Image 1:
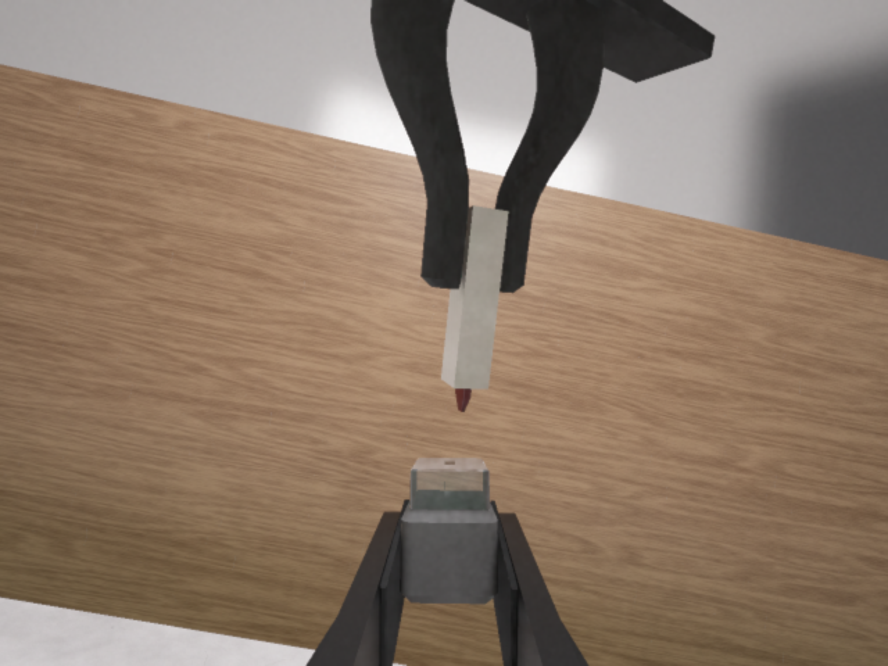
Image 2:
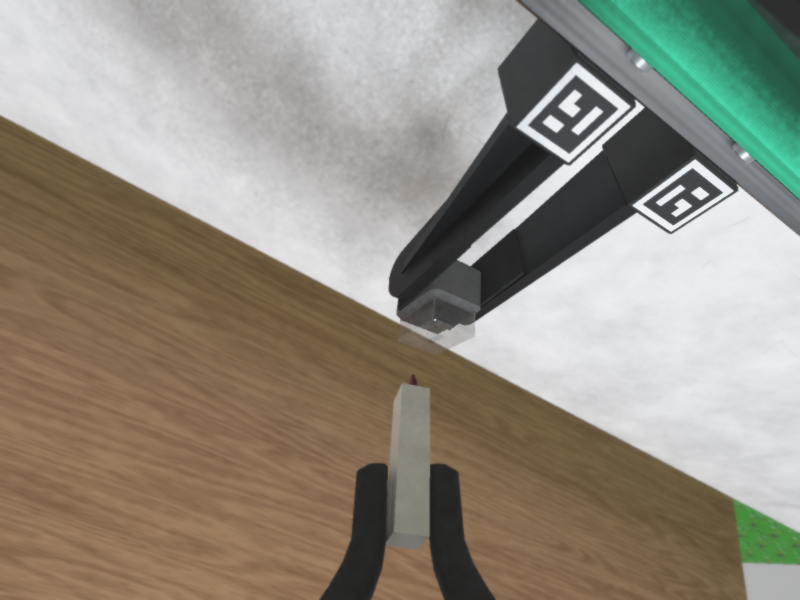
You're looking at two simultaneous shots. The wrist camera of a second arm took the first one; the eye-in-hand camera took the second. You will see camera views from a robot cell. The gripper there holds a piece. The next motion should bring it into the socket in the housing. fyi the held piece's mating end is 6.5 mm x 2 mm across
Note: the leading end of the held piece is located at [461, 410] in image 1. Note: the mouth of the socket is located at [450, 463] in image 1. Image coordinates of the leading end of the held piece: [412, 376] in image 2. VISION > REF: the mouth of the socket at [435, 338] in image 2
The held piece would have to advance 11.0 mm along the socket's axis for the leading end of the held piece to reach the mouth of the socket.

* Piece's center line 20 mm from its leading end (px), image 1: [470, 326]
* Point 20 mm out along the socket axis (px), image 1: [450, 369]
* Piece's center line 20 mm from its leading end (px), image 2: [409, 437]
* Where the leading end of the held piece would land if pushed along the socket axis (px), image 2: [415, 343]
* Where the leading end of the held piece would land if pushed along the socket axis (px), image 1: [460, 459]

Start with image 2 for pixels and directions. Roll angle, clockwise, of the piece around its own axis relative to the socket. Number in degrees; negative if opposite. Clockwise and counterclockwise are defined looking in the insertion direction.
-19

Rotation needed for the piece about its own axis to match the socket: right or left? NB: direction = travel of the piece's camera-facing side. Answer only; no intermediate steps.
Right

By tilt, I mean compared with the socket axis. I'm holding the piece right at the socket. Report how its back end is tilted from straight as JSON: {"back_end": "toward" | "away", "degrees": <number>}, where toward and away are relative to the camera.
{"back_end": "toward", "degrees": 15}

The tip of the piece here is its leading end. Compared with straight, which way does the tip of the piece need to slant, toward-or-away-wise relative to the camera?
Toward the camera

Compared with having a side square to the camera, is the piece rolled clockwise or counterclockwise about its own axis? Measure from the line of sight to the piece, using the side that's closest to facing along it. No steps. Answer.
Clockwise

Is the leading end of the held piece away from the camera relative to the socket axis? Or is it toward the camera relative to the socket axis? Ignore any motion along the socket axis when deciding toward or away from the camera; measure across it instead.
Away

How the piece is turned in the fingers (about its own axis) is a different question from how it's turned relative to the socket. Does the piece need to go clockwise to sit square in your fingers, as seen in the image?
No
